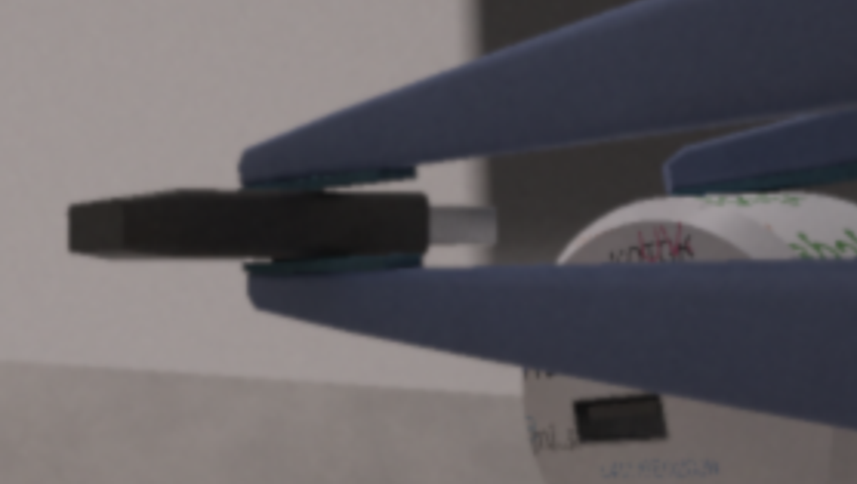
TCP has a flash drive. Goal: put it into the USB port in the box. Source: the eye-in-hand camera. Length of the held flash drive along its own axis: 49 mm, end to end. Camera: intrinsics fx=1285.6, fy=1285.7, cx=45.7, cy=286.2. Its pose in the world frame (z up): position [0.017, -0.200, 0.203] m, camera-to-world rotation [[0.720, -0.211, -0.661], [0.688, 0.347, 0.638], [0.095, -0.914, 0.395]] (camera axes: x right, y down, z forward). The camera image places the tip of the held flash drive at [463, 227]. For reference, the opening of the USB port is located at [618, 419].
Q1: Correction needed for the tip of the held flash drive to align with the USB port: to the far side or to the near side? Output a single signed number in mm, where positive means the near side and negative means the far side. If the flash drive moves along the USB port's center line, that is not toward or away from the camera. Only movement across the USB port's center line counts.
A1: 19.3

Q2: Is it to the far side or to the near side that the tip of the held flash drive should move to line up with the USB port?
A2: near side

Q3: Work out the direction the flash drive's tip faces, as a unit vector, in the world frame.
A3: [0.42, 0.87, 0.25]

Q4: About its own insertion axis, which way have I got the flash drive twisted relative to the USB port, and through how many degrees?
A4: Clockwise, through 8.8 degrees.

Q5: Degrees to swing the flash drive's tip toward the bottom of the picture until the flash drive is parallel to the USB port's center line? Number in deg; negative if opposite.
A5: -2.3

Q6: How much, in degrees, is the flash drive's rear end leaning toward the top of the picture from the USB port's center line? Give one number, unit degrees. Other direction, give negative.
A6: 2.3

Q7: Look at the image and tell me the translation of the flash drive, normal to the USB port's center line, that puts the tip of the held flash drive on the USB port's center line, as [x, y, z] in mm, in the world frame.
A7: [14.7, 1.5, -26.4]

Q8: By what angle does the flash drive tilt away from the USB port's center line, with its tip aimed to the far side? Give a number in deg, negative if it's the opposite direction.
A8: 0.3

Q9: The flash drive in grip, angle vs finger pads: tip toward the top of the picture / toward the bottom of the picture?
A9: down

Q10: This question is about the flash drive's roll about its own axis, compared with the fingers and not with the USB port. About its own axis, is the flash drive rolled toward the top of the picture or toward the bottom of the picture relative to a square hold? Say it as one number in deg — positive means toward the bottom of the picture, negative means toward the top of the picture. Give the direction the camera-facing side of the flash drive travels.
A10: 0.0

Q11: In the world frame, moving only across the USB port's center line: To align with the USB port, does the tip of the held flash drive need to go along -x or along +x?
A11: +x
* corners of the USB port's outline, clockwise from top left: [572, 400], [660, 392], [668, 439], [579, 443]
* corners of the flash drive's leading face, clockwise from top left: [430, 211], [497, 205], [497, 244], [431, 247]
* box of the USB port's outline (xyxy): [572, 392, 668, 443]
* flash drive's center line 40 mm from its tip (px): [170, 226]
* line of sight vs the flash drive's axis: 49.9 degrees
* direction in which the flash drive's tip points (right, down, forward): [0.93, -0.02, 0.38]
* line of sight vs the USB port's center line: 44.8 degrees
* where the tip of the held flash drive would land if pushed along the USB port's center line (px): [474, 226]
